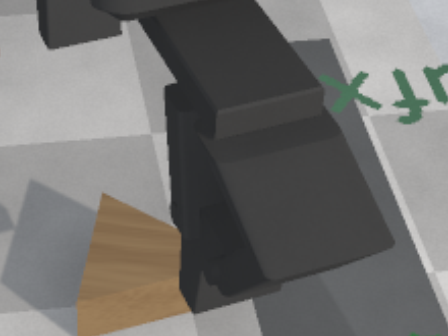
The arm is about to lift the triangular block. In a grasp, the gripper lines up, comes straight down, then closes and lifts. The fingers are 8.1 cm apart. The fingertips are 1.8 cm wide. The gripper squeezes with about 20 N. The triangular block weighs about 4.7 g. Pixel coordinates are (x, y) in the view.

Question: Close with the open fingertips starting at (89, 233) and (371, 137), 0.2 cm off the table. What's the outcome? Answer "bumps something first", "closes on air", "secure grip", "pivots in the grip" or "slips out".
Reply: bumps something first
